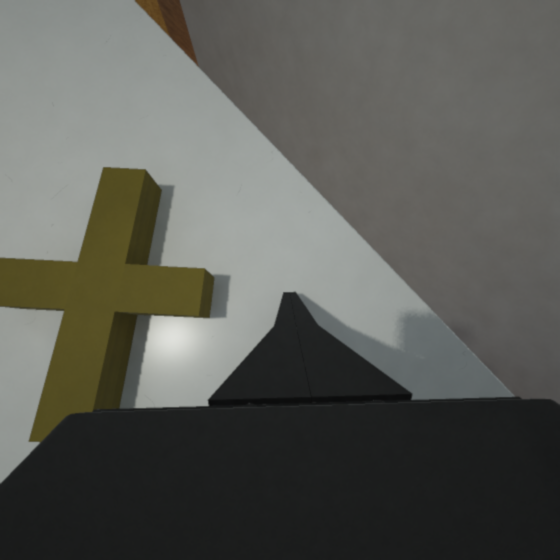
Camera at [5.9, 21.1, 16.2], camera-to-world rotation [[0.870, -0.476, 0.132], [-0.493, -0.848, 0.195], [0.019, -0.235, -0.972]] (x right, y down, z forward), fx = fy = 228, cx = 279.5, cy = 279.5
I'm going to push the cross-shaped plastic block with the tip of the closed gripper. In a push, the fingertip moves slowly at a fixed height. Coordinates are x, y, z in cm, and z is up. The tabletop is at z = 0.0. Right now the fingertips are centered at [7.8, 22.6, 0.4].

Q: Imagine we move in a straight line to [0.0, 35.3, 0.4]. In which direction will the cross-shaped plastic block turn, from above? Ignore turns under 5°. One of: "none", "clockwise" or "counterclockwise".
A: counterclockwise

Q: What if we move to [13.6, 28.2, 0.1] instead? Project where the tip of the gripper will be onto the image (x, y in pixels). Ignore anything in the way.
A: [317, 205]

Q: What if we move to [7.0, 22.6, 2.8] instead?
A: [280, 302]

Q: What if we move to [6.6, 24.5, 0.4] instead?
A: [261, 286]
